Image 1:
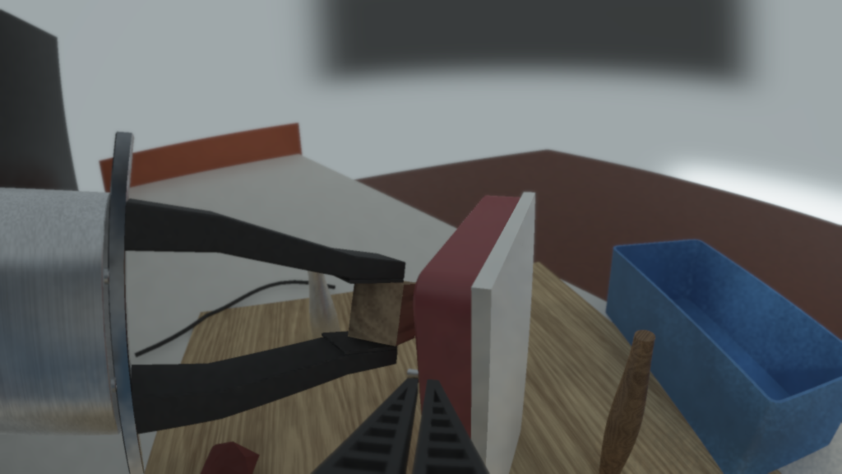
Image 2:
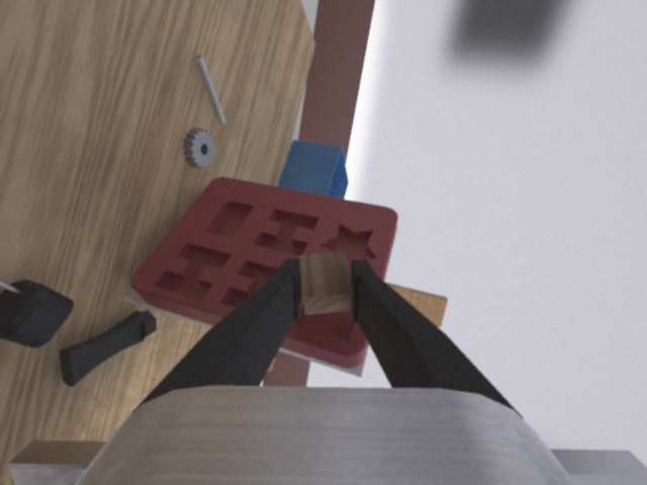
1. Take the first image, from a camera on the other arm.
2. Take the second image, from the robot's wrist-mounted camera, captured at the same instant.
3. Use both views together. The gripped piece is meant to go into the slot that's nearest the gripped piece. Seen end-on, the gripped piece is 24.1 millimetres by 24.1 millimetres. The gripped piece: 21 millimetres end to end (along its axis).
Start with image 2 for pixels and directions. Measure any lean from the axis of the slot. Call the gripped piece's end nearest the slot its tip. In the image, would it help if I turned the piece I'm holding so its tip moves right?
Yes

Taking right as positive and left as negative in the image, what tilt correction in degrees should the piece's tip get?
2°

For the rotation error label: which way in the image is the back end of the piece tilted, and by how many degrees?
Right, 2°

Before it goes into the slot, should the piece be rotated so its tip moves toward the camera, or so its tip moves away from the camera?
It should be rotated so its tip moves toward the camera.

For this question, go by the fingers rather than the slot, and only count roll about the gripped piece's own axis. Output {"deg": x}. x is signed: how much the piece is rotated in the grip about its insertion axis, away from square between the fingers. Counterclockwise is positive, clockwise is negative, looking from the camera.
{"deg": 7}

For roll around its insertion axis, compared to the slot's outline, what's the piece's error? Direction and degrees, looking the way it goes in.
Counterclockwise 25°

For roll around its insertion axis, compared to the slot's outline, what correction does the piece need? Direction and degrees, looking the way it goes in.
Clockwise 25°

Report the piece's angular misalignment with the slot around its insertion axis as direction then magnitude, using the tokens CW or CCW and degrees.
CCW 25

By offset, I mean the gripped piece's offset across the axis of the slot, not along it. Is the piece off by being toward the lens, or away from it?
Away from the lens, 2.3 mm.

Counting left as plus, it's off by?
0.9 mm
